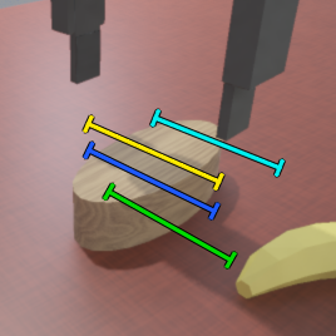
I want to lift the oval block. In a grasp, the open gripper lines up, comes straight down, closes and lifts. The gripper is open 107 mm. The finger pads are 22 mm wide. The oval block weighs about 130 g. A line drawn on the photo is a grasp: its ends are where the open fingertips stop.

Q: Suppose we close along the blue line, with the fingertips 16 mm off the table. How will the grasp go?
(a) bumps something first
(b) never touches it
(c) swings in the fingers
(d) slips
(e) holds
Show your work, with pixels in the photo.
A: Open fingertips: (88, 150) and (214, 211)
Way in: clear.
The fingers overlap it by 19 mm from their tips.
Width at the pads: 60 mm
Once gripped, the pads press on it head-on.
Weight: about 130 g
Center of mass: (151, 179), 1 mm horizontally from the middle of where it's gripped
The pads can hold that.
Answer: e
